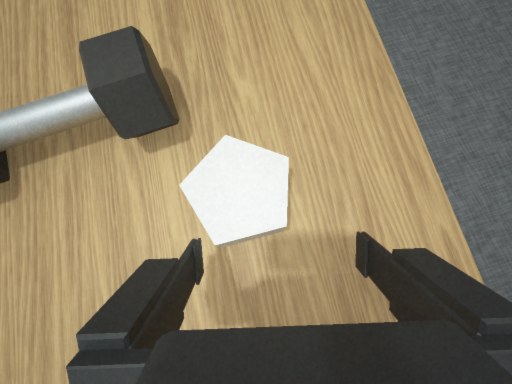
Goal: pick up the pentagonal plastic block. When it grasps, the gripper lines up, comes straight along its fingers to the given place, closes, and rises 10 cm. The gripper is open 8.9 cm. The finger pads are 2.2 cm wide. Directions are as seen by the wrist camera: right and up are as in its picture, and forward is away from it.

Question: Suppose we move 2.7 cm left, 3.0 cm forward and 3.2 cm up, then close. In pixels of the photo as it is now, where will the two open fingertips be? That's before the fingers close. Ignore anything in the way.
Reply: (172, 199) and (300, 193)

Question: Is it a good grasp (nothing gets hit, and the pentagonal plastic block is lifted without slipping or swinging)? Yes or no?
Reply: Yes

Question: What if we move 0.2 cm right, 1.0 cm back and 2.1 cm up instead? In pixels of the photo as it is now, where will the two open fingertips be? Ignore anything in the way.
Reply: (202, 220) and (365, 213)

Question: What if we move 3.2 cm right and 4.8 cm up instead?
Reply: (256, 173) and (409, 166)

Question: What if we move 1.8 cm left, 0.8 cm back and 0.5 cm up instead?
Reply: (167, 248) and (328, 242)

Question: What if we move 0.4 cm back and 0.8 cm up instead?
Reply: (201, 243) and (358, 236)

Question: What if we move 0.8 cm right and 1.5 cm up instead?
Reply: (215, 228) and (368, 222)

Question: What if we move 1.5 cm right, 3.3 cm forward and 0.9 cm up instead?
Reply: (233, 232) and (360, 226)

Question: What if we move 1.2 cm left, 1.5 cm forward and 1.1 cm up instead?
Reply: (187, 232) and (327, 226)

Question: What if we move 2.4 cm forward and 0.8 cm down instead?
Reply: (209, 257) and (342, 252)
